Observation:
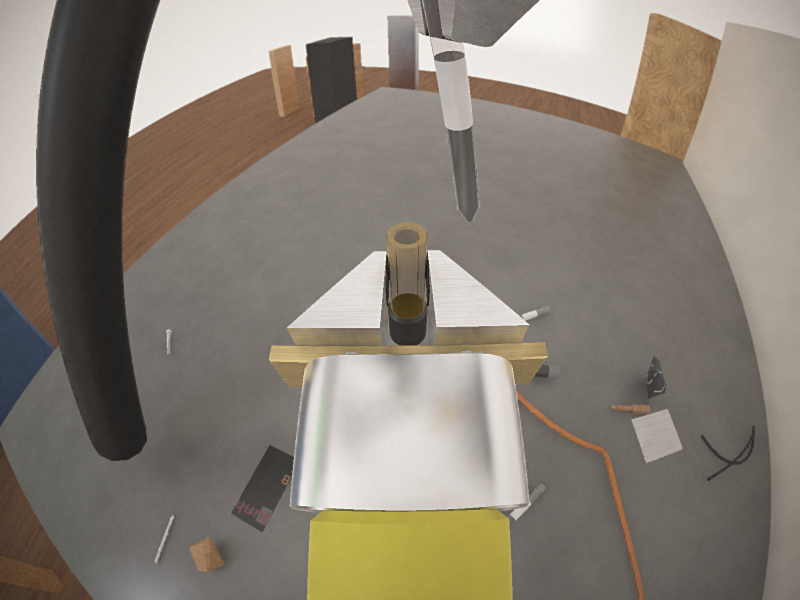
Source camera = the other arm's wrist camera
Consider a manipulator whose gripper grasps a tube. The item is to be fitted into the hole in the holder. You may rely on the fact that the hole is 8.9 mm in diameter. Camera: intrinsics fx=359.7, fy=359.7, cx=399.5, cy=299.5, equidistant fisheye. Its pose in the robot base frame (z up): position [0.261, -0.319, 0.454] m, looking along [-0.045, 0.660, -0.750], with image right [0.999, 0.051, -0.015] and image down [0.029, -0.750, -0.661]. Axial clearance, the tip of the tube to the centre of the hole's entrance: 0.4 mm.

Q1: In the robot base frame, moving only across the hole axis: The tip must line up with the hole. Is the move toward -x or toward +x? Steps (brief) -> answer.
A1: Move to the right ≈ -23.1 mm, along [1.00, -0.07, 0.00]
Move away from the viewer ≈ -10.4 mm, along [0.07, 1.00, 0.03]
x: -23.1 × 1.0 + -10.4 × 0.07 = -23.8 mm
=> -x
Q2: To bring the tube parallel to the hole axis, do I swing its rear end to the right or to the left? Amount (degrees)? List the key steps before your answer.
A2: Tip at [469, 221]
50 mm back along its center line: [456, 107]
If it were straight, that would be at [483, 96]
The difference has a component of 28.1 px to the left
At about 3.36 px/mm, that's 28.1 / 3.36 = 8.4 mm
Its rear end leans asin(8.4 / 50) = 10° that way, so its tip points to the right
=> 10° right
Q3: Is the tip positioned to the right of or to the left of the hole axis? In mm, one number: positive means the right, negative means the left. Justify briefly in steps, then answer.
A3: Tip at [469, 221], hole at [406, 234]
Gap along the axis ≈ 0.4 mm
Pushed straight in, it lands at [469, 222]
Its miss has a component of 61.8 px to the right
Scale that way ≈ 2.67 px/mm
Offset = 61.8 / 2.67 = 23.1 mm
=> +23.1
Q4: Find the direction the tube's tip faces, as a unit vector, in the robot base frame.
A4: [0.19, 0.19, -0.96]
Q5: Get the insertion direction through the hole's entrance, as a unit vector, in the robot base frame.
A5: [0.01, 0.02, -1.00]
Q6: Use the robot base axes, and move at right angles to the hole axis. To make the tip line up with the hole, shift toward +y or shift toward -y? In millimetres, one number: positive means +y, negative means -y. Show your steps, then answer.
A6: Move to the right ≈ -23.1 mm, along [1.00, -0.07, 0.00]
Move away from the viewer ≈ -10.4 mm, along [0.07, 1.00, 0.03]
y: -23.1 × -0.07 + -10.4 × 1.0 = -8.8 mm
=> -8.8
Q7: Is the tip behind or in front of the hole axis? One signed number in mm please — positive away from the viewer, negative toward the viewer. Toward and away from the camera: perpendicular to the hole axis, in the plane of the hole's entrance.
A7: +10.4
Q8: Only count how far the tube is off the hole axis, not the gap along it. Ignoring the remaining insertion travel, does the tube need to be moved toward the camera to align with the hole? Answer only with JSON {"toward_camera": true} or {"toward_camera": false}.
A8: {"toward_camera": true}
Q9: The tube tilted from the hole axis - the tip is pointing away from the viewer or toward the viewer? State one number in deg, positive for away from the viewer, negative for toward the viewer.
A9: +10
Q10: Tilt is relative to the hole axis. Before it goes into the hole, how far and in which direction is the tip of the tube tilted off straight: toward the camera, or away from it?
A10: 10° away from the camera
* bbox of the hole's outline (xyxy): [394, 227, 419, 242]
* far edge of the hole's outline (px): [408, 227]
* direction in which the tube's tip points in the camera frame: [0.21, 0.50, 0.84]
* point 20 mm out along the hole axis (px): [406, 188]
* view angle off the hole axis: 50°
